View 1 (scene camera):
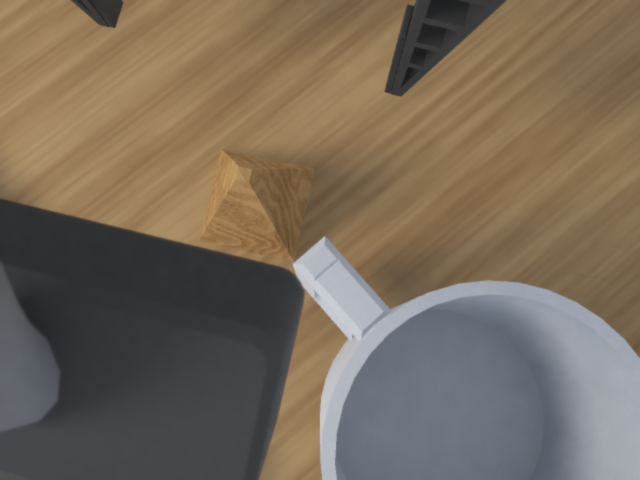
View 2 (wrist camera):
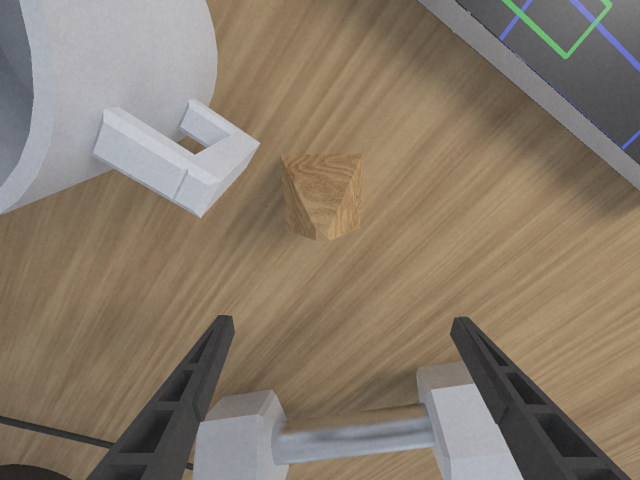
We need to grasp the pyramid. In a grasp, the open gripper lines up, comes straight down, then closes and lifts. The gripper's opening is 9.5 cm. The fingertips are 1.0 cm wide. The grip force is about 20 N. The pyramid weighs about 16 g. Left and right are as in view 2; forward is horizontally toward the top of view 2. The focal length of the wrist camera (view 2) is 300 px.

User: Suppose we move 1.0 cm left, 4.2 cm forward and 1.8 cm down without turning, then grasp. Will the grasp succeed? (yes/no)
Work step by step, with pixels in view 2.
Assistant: Open fingertips: (209, 220) and (432, 221)
Their height above the table: 2.6 cm
Way in: clear.
The fingers overlap it by 2.0 cm from their tips.
Width at the pads: 1.8 cm
Once gripped, the pads press on it about 20° from head-on.
Weight: about 16 g
Center of mass: (322, 203), 0.3 cm horizontally from the middle of where it's gripped
The pads can hold that.
Answer: yes
